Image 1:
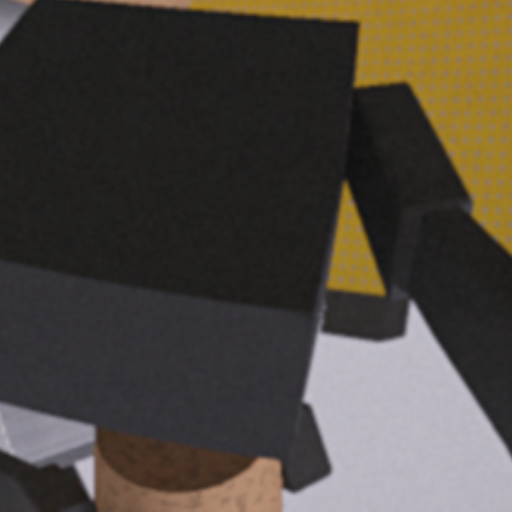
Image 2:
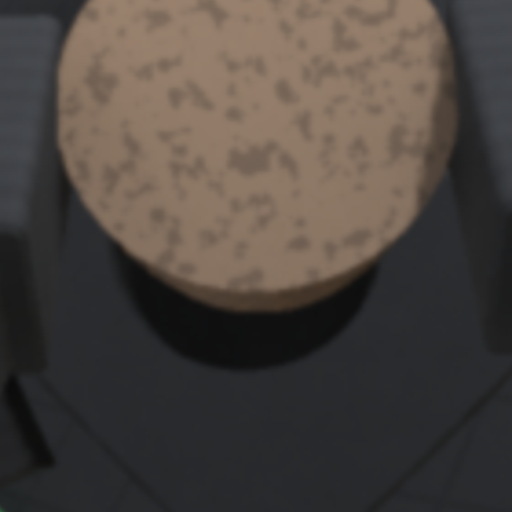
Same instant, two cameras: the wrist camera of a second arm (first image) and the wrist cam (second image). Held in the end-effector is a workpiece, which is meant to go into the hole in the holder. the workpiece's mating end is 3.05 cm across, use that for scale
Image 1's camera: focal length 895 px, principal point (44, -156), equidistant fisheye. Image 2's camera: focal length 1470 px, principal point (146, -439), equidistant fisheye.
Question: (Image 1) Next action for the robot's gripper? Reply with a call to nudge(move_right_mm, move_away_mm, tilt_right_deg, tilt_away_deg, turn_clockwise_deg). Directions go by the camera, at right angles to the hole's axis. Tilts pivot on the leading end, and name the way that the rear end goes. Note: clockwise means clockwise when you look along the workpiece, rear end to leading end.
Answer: nudge(-3.3, 1.5, -3, 4, 0)
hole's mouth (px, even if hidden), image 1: (161, 297)
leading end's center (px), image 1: (183, 424)
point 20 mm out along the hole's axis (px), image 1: (162, 383)
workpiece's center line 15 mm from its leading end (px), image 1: (187, 477)
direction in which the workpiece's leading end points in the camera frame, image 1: [-0.13, -0.97, -0.22]
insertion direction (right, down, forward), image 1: [-0.09, -0.95, -0.30]
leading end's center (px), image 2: (259, 171)
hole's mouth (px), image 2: (245, 237)
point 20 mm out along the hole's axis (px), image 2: (239, 214)
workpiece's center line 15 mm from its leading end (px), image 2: (258, 127)
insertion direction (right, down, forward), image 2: [0.09, 0.55, 0.83]
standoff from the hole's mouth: 29.3 mm
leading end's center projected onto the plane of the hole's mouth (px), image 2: (264, 212)
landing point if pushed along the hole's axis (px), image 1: (185, 304)
